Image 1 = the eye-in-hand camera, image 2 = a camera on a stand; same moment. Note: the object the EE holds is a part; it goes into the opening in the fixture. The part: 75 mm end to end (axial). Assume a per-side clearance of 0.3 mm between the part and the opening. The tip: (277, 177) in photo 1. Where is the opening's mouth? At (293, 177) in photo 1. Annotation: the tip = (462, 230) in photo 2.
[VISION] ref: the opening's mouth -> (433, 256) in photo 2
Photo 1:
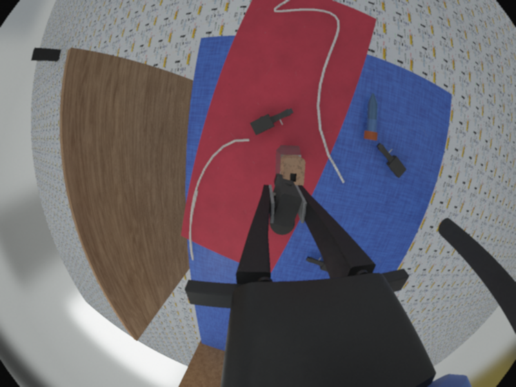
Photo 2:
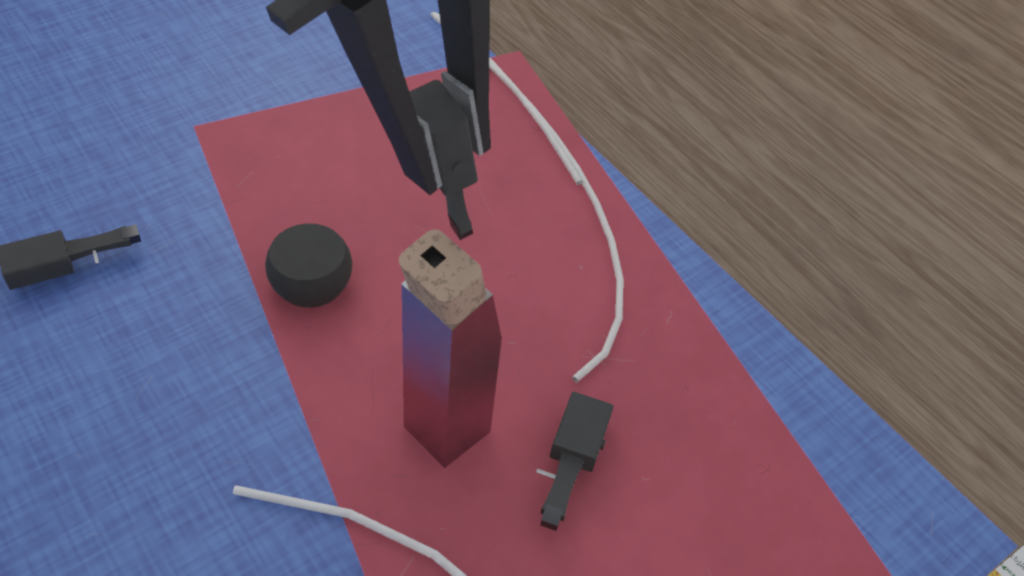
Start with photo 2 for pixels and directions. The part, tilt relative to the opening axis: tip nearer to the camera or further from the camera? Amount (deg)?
4° nearer

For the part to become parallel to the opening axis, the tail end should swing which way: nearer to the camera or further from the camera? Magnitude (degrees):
4° nearer

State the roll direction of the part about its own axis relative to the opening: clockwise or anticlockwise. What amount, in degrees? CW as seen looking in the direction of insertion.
14° clockwise

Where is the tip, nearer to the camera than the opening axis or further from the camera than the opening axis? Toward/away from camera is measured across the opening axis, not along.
further

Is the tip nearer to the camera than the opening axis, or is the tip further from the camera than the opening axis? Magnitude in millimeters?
8.2 mm further

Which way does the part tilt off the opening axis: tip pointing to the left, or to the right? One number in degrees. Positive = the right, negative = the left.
-1

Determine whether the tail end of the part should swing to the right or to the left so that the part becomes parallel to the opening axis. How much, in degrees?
1° left

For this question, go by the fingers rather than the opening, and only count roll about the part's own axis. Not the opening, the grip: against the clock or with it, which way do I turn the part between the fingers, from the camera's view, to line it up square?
against
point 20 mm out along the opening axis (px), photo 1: (297, 182)
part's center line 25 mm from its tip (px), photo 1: (280, 186)
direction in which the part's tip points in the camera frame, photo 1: [0.01, -0.38, 0.93]
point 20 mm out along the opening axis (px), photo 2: (425, 230)
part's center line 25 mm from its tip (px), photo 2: (453, 193)
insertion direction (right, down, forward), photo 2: [0.08, 0.49, 0.87]
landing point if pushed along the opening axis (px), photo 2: (462, 231)
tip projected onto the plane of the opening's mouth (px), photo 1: (277, 177)
